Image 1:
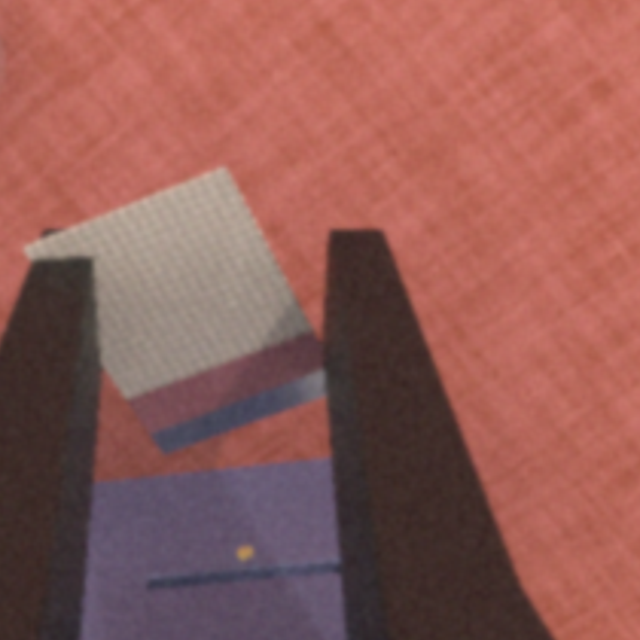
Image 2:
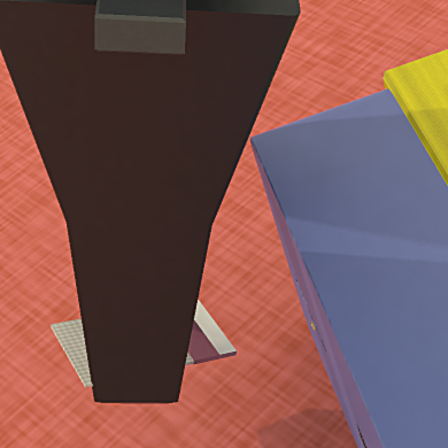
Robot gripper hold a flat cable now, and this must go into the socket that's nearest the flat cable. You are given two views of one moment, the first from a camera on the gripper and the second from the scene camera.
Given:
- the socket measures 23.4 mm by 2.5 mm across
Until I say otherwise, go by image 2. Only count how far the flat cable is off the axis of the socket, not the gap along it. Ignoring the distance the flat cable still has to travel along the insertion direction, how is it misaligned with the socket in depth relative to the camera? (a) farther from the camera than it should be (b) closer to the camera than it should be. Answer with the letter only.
a
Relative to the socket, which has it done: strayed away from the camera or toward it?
away
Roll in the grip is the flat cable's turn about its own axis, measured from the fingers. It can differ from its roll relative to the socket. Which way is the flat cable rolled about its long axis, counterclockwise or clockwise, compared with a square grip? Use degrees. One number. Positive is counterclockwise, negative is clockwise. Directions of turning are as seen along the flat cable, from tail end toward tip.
+6
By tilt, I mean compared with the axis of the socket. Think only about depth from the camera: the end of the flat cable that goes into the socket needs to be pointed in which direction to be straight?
Toward the camera
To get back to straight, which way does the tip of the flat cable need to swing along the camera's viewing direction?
Toward the camera
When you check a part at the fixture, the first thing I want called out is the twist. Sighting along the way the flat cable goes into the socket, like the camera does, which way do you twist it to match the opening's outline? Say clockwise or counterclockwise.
clockwise
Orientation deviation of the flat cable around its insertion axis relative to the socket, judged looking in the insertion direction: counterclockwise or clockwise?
counterclockwise
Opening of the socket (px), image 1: x=241, y=574
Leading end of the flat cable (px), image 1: x=252, y=419
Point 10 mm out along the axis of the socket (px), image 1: x=226, y=499
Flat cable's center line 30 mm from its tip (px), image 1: x=140, y=236
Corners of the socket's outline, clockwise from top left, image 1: x=148, y=577, x=339, y=559, x=338, y=571, x=144, y=588
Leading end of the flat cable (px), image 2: x=215, y=324
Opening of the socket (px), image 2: x=310, y=313
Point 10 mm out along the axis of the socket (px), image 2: x=268, y=329
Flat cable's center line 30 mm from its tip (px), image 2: x=85, y=351
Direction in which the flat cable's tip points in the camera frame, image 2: [0.85, -0.12, 0.51]
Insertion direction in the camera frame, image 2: [0.93, -0.34, 0.13]
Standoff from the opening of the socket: 20.6 mm
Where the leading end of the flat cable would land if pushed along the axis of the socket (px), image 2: x=302, y=292
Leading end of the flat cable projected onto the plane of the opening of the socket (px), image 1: x=284, y=578
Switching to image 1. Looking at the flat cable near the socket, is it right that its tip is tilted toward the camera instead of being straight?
No
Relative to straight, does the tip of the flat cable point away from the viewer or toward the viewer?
away
